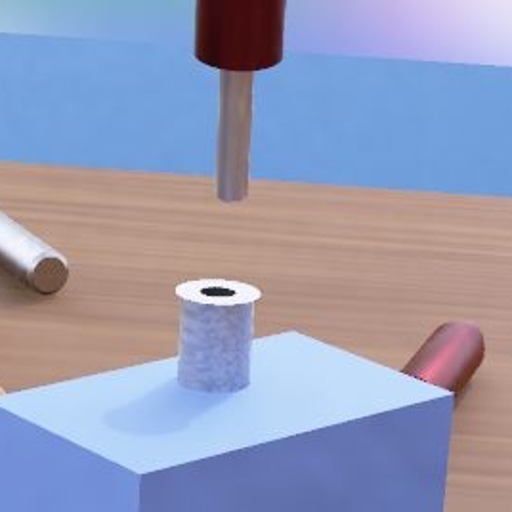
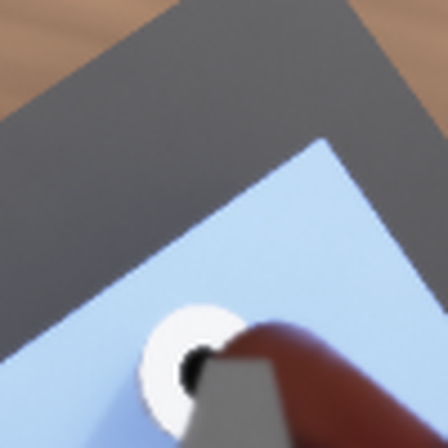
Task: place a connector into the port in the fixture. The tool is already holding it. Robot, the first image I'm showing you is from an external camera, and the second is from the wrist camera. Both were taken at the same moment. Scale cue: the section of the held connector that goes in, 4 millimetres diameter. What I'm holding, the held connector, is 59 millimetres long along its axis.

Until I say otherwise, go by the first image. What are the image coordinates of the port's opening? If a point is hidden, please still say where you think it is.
(218, 292)
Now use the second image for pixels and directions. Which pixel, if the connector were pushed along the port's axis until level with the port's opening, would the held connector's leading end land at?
(218, 370)
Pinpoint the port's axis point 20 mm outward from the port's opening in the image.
(245, 361)
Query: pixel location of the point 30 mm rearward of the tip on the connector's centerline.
(309, 438)
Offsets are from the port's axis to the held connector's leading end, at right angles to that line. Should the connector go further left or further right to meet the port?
left
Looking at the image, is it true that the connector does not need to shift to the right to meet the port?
Yes
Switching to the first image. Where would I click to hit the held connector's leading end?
(230, 197)
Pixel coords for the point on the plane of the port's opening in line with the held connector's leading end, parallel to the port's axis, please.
(226, 291)
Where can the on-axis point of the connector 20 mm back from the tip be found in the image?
(239, 37)
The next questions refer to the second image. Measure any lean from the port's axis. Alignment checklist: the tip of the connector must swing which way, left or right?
left
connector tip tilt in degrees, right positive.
1.8
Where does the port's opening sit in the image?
(206, 375)
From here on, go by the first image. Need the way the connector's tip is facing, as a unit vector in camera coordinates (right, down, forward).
[-0.04, 0.82, 0.57]
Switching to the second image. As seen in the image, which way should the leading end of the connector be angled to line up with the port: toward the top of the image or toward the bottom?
bottom
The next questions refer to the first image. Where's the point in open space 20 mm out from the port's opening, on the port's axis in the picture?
(226, 127)
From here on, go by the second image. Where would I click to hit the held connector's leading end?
(241, 362)
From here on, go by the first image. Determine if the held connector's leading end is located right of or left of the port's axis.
Right
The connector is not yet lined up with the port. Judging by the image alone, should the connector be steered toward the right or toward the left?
Toward the left
